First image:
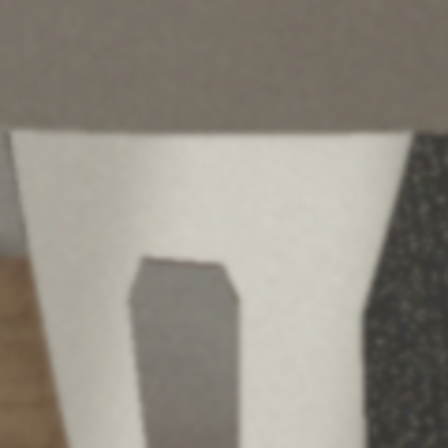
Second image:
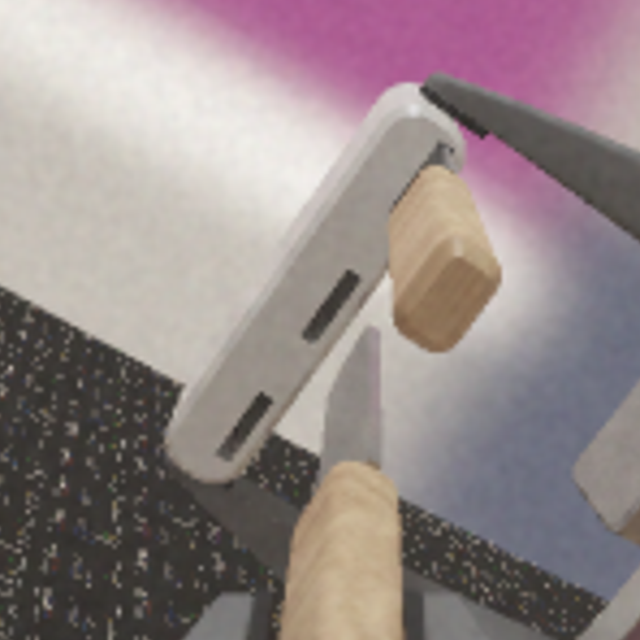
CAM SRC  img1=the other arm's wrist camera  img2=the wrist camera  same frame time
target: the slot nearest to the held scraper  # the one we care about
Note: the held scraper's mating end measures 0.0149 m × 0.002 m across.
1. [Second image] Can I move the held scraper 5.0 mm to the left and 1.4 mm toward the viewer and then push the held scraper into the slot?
Not yet. Roll the held scraper 5 degrees clockwise, as seen from its back end. Then make that move, and guide it straight in.
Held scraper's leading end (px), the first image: (181, 262)
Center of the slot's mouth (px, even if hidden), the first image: (188, 116)
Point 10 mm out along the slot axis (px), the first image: (190, 173)
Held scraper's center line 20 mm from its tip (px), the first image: (186, 348)
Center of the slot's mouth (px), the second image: (330, 307)
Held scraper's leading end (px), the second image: (354, 350)
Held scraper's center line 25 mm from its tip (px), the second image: (351, 397)
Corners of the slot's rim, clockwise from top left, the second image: (347, 268), (362, 278), (314, 345), (299, 335)
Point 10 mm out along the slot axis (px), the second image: (329, 321)
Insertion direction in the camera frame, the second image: [0.01, -0.24, 0.97]
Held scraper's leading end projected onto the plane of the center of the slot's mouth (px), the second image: (355, 316)
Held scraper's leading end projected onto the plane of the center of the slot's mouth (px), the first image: (175, 144)
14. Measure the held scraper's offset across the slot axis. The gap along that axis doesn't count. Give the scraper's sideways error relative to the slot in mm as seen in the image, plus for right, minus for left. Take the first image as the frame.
-1.7 mm
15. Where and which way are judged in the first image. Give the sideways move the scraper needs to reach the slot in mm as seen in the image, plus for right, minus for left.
+1.7 mm
